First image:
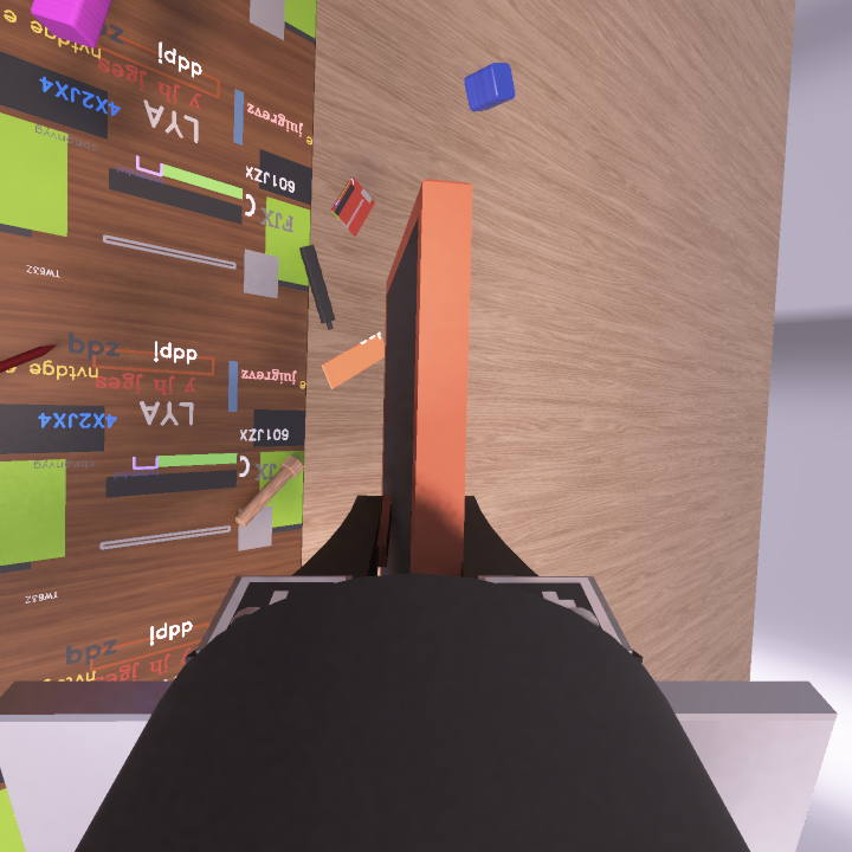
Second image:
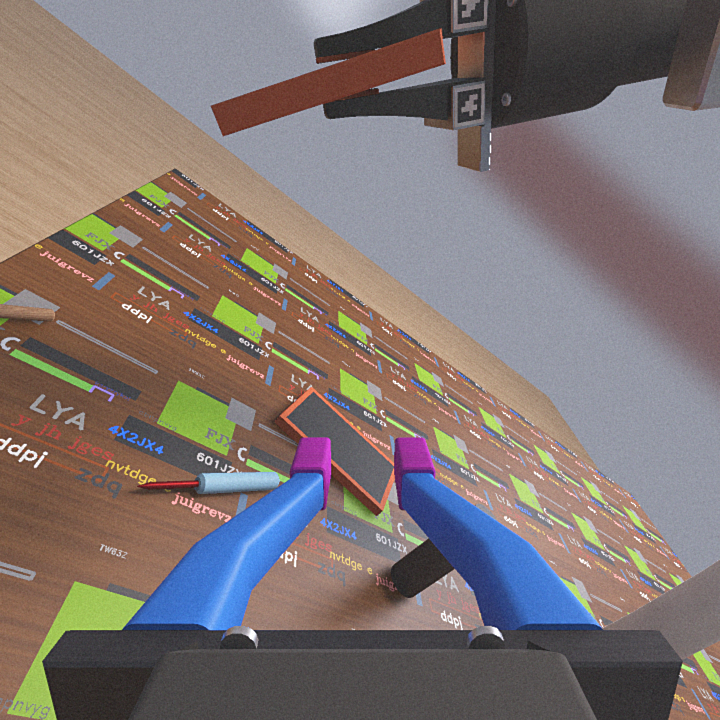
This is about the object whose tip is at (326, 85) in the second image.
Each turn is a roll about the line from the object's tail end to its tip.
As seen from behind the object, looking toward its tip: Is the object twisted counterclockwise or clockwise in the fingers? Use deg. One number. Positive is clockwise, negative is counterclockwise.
+8

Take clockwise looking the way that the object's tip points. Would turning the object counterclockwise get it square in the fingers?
Yes

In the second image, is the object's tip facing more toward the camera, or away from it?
Toward

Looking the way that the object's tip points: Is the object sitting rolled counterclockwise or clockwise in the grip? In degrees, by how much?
Clockwise, 8°
